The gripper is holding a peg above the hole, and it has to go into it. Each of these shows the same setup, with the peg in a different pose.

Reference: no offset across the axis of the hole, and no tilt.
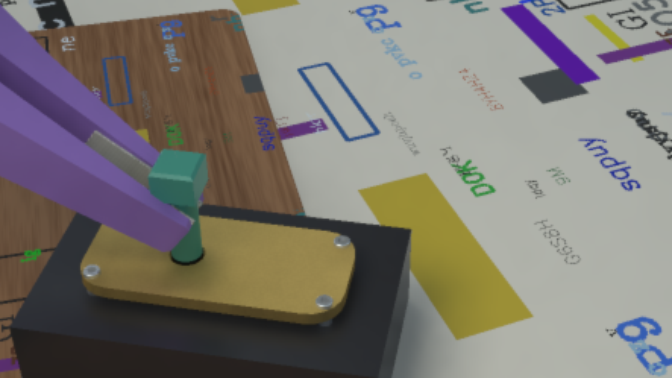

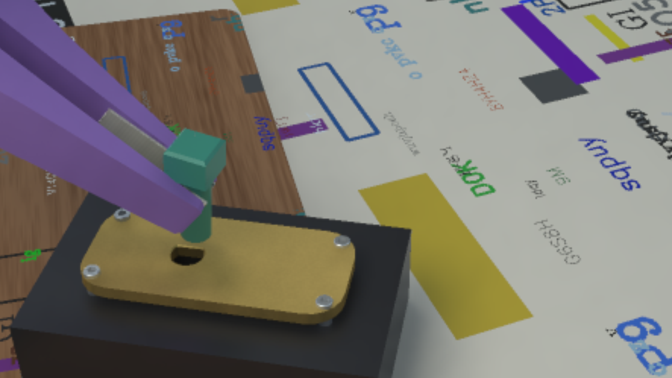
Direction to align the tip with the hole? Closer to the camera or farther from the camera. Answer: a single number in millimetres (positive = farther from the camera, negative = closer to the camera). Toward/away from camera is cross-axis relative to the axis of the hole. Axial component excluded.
-1.7
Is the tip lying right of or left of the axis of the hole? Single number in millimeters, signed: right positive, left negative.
3.5
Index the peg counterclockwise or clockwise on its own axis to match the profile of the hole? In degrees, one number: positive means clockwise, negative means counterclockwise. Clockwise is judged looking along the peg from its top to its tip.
-9.6
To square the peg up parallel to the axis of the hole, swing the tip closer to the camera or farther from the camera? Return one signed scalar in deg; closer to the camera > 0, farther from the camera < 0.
2.9
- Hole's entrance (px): (187, 253)

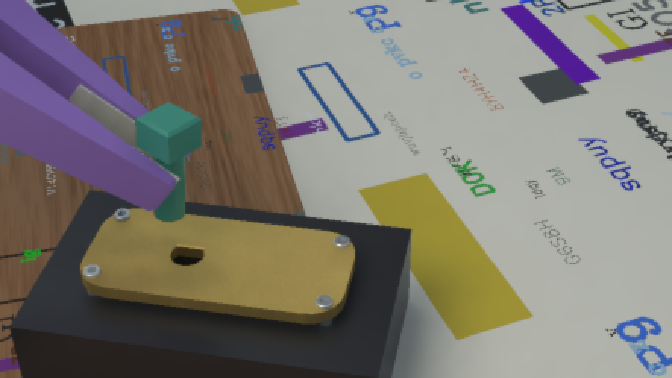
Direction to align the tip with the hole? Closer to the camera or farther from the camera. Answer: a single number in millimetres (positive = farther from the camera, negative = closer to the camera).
-4.0
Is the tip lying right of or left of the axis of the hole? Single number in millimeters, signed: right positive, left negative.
-4.2
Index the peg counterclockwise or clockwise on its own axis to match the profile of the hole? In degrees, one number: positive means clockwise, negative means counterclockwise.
-27.4
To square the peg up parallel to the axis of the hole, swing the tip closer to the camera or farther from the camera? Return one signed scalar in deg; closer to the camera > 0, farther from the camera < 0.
-1.6
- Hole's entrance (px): (187, 253)

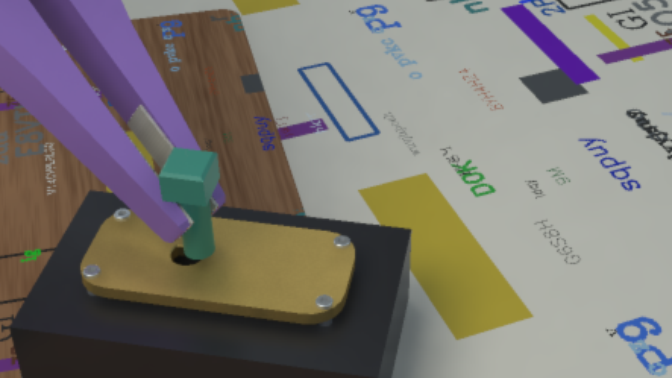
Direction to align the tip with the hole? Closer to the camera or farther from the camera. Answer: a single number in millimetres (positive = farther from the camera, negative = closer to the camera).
1.9
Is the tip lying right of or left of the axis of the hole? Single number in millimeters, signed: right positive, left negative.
4.1
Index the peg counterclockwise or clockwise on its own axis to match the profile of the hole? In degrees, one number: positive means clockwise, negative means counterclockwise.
-1.5
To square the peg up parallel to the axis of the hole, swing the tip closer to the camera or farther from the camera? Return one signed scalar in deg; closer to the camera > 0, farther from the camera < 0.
1.6
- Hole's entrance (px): (187, 253)
